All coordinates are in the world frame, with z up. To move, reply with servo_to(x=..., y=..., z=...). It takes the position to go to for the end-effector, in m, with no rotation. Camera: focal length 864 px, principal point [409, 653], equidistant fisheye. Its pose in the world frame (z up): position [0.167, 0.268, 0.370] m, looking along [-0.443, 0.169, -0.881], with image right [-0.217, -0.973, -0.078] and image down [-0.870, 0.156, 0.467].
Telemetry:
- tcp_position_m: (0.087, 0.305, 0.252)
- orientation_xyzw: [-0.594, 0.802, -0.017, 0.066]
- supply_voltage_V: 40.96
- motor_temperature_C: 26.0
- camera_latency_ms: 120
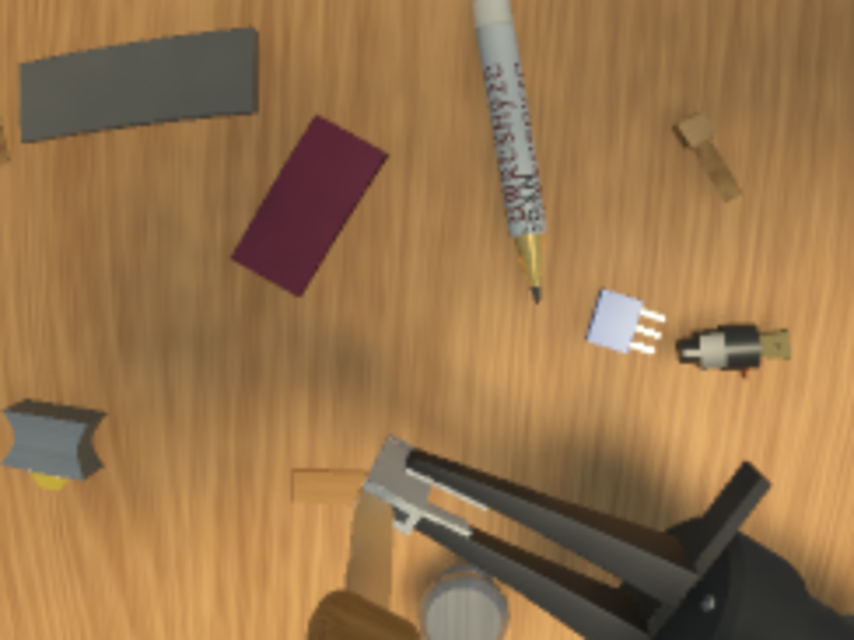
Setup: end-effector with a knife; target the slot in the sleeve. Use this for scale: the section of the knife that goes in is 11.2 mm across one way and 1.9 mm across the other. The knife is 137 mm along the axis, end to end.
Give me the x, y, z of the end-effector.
(0.087, 0.305, 0.252)

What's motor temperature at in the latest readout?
26.0 C
